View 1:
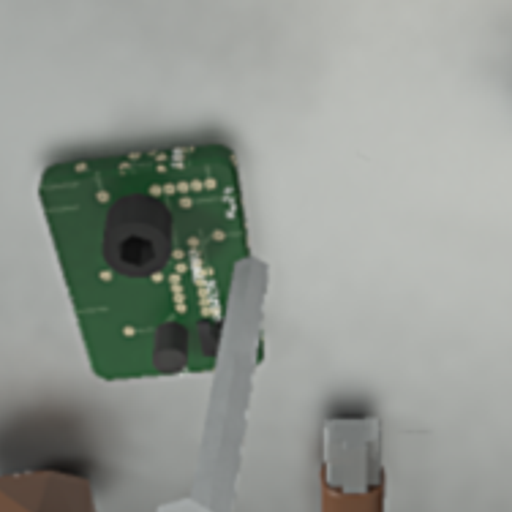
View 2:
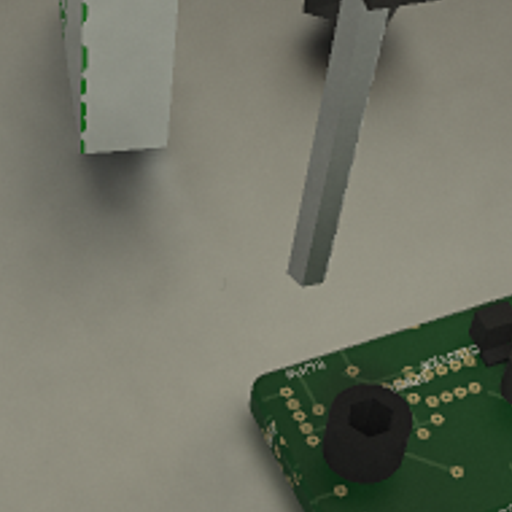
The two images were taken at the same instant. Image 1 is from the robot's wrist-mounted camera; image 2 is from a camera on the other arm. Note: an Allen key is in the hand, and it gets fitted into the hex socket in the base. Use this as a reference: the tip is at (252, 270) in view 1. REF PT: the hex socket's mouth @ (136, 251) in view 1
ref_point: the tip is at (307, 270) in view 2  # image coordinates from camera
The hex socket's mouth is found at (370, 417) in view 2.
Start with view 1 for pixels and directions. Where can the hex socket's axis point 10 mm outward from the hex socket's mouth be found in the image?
(132, 286)

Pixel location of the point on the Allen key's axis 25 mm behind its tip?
(235, 369)

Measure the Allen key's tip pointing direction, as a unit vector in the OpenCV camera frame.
[0.16, -0.68, 0.72]

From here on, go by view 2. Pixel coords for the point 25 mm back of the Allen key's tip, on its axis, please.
(328, 173)

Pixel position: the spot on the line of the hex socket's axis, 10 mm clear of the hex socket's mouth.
(380, 378)

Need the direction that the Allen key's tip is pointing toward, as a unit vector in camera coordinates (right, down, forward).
[0.04, 0.42, 0.91]

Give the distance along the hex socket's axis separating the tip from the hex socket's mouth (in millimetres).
11.6

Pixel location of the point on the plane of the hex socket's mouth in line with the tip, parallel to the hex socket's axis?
(298, 317)

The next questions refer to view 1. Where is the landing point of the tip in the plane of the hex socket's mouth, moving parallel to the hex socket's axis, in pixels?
(251, 228)

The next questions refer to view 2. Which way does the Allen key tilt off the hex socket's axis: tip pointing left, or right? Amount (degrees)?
1° left

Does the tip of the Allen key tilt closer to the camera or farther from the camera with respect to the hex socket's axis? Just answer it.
Farther

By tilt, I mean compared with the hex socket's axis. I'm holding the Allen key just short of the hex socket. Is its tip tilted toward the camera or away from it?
Away from the camera.

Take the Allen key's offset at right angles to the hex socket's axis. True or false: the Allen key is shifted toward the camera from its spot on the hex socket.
False

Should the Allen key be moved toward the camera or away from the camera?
toward the camera

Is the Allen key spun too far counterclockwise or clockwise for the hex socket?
Clockwise

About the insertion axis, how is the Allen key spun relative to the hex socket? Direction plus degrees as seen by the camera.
CW 9°
